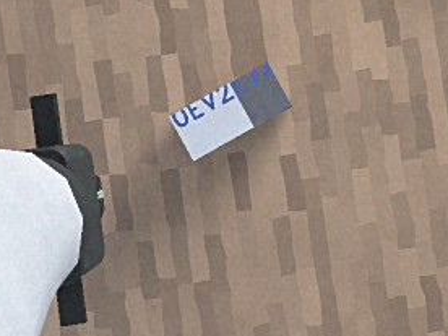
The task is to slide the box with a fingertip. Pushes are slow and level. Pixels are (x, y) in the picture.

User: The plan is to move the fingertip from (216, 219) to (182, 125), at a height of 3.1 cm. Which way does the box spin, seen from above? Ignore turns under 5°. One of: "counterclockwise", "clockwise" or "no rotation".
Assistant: clockwise
